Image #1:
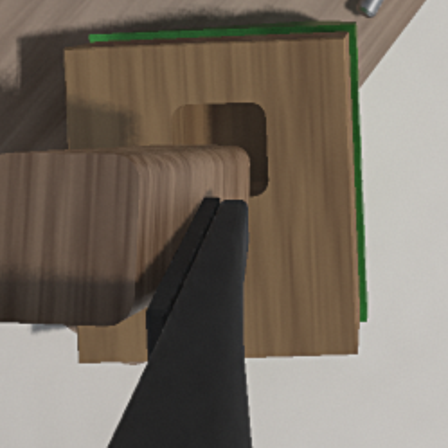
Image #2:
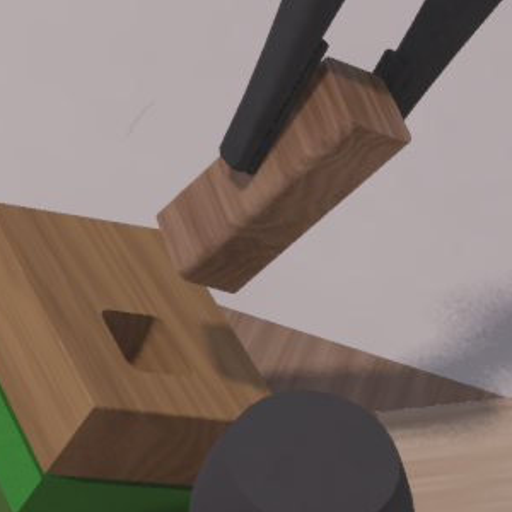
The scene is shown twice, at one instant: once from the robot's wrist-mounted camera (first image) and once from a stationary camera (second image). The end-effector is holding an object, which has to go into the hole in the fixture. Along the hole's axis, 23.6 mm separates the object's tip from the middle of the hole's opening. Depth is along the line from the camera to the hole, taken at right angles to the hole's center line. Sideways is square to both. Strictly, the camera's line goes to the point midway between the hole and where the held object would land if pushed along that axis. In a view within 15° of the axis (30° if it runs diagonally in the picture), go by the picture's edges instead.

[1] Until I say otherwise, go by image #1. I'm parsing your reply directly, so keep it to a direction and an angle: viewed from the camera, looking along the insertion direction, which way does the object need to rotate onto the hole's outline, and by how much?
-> counterclockwise 2°
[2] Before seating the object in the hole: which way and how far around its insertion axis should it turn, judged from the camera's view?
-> counterclockwise 2°
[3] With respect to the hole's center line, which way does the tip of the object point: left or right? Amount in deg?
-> Right, 5°
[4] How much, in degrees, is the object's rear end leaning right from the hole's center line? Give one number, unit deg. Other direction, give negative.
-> -5
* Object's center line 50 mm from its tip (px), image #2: (359, 107)
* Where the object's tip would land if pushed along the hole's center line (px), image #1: (220, 170)
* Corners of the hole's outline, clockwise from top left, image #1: (170, 105), (265, 101), (269, 196), (174, 199)
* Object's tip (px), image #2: (196, 252)
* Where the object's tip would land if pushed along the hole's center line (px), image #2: (140, 330)
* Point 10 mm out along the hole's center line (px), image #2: (171, 310)
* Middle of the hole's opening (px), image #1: (220, 150)
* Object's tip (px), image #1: (195, 200)
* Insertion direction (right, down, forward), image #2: [-0.45, 0.74, 0.50]
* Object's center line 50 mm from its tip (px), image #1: (66, 235)
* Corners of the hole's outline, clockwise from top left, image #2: (96, 308), (162, 317), (198, 378), (131, 370)
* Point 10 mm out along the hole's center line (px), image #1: (210, 160)
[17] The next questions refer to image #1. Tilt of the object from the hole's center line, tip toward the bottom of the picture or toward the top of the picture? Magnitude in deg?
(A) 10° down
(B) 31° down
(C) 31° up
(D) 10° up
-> A
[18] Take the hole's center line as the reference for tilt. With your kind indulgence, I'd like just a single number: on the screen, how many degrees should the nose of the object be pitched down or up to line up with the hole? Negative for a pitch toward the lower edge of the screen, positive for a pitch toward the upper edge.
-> +10°
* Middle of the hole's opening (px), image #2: (147, 343)
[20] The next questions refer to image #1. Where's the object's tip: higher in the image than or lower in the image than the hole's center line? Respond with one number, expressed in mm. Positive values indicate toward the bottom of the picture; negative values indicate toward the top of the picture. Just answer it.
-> 3.9
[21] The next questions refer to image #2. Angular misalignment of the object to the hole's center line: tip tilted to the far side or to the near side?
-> Far side
